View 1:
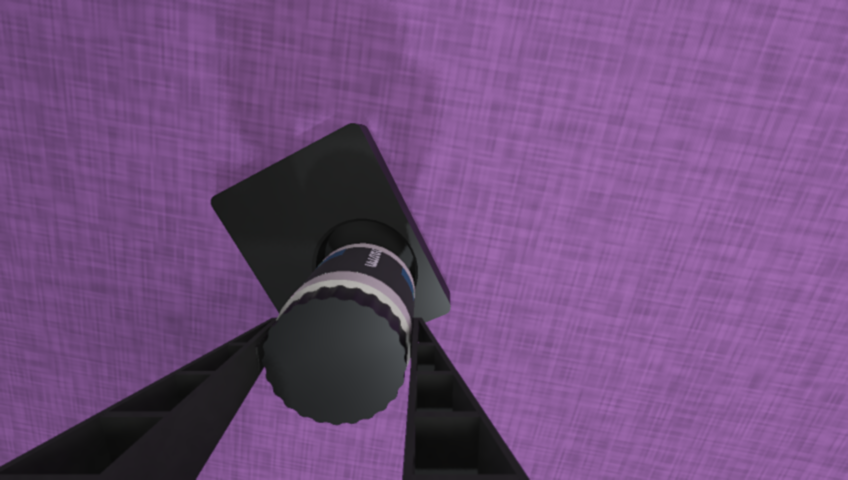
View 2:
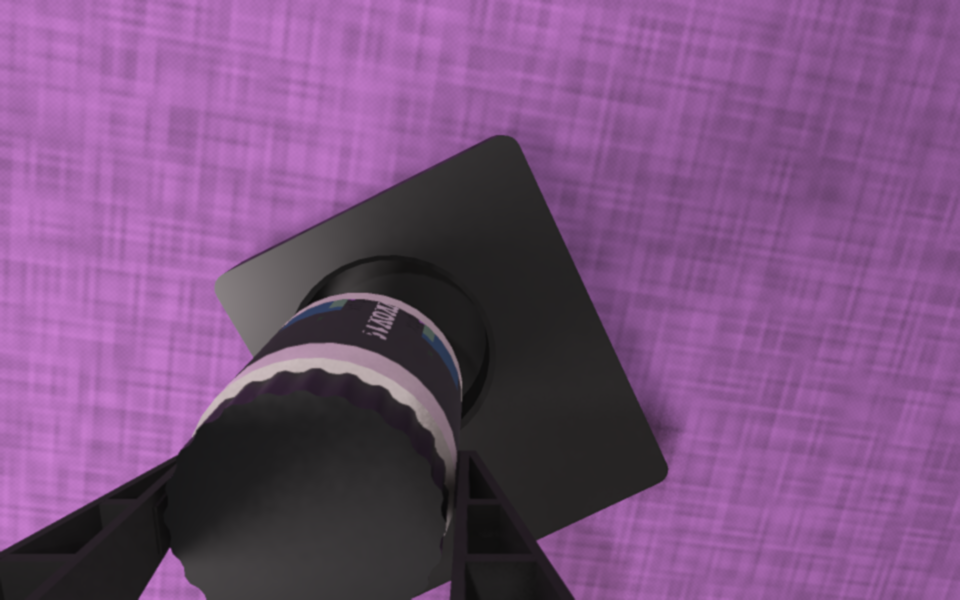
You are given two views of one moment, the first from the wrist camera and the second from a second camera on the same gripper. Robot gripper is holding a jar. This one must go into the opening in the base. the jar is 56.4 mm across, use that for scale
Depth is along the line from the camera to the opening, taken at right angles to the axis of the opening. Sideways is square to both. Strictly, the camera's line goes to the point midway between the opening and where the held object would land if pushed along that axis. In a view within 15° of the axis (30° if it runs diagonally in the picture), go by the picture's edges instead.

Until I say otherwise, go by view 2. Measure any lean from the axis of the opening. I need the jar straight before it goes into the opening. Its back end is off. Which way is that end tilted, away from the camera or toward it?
Away from the camera.

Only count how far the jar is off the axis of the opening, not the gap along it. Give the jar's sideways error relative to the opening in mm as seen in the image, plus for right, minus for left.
-6 mm

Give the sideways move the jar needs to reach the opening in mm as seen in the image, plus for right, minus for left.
+6 mm

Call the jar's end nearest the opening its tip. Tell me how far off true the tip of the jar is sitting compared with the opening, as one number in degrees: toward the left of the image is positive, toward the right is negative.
-3°

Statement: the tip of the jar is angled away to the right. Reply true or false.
true
